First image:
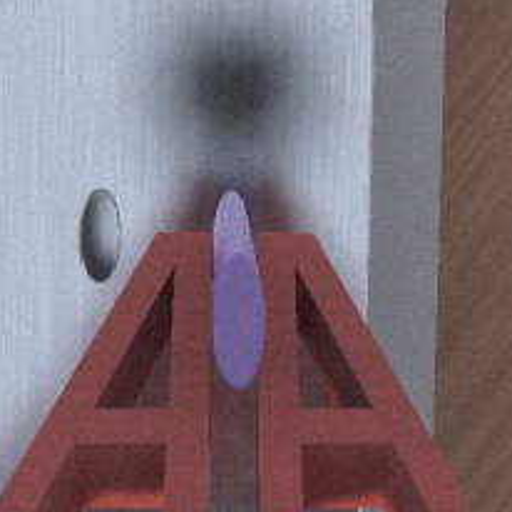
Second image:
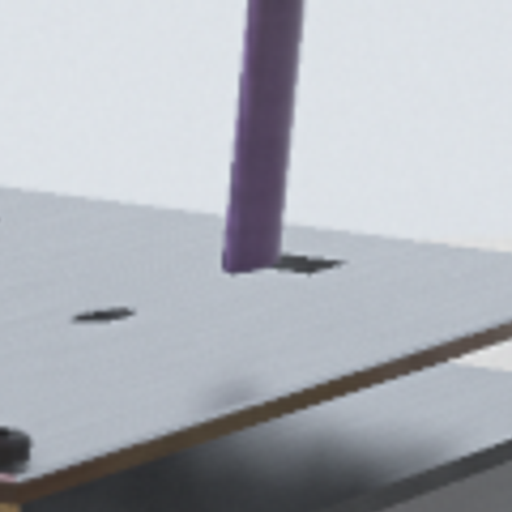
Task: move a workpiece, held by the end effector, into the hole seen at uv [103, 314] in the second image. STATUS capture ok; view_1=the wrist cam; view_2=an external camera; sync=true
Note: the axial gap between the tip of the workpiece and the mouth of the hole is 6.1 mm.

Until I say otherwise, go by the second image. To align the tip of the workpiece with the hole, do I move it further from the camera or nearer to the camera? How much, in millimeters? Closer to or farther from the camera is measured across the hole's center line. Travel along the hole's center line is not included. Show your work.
Leading end at (250, 267), hole at (103, 314)
Gap along the axis ≈ 6.1 mm
Pushed straight in, it lands at (244, 333)
Its miss has a component of 11.0 px nearer to the camera
Scale that way ≈ 1.97 px/mm
Offset = 11.0 / 1.97 = 5.6 mm
Answer: Further, 5.6 mm
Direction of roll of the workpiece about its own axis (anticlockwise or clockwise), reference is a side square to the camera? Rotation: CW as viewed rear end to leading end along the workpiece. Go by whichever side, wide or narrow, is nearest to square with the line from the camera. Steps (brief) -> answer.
Across its leading end, its midline runs from (232, 264) to (268, 269)
Square to the camera, that would run from (230, 265) to (270, 268)
So it's rolled about 25° clockwise
Answer: Clockwise
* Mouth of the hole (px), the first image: (99, 237)
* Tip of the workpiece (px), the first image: (231, 236)
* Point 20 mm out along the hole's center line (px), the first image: (79, 259)
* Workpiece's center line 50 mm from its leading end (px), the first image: (238, 318)
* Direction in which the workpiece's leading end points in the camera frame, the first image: [-0.04, -0.03, 1.00]
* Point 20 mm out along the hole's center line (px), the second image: (120, 99)
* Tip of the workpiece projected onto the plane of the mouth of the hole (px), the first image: (231, 231)
